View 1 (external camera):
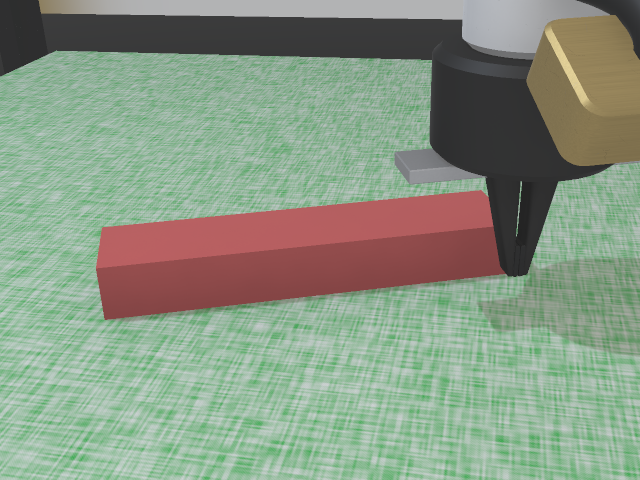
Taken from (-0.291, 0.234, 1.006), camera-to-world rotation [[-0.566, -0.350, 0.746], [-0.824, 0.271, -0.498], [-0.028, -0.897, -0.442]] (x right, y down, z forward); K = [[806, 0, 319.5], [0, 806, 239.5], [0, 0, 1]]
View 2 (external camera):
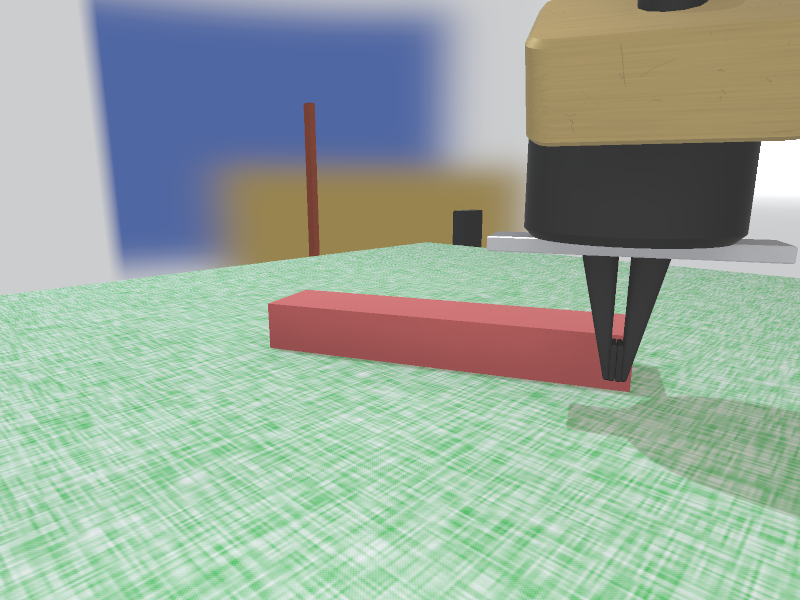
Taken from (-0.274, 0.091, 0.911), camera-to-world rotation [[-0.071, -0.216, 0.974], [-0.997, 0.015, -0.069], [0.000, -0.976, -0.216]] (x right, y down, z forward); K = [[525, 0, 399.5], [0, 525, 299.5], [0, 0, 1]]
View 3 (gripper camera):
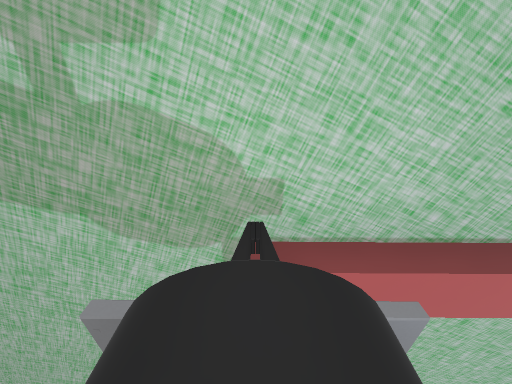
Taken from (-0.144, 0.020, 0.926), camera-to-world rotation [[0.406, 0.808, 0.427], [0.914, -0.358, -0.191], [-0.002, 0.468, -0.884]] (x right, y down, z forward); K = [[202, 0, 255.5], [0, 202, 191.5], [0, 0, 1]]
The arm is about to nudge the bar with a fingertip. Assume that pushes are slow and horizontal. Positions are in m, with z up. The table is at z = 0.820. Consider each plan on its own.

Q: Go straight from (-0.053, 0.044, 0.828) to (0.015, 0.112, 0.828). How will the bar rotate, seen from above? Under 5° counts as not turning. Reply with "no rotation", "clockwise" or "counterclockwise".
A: clockwise

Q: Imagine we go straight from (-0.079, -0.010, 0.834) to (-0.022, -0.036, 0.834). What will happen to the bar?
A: It slides, and turns counterclockwise by about 20° (seen from above).

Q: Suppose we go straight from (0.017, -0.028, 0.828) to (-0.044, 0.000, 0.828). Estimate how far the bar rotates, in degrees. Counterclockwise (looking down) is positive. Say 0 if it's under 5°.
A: -22

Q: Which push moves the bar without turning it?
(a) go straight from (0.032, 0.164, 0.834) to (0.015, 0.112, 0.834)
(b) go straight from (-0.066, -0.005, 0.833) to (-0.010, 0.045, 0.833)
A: (a)

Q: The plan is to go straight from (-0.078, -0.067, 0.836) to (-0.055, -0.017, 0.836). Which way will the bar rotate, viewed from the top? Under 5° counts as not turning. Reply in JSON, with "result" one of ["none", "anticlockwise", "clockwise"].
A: {"result": "none"}

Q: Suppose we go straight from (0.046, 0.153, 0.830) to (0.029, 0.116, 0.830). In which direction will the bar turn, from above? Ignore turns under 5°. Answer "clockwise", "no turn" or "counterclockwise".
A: no turn

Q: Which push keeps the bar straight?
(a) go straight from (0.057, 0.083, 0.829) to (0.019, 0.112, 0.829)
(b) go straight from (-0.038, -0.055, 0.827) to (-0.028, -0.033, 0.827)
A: (b)
